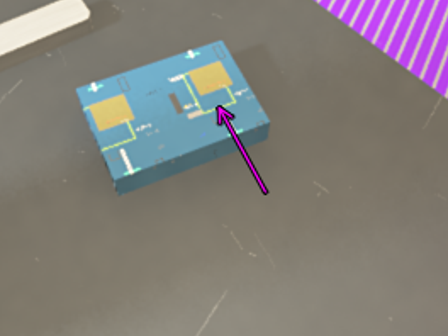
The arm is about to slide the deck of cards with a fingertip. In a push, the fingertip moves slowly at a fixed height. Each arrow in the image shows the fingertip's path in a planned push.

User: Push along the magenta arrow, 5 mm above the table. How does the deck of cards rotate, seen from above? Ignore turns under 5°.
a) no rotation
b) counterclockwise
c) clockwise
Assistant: b
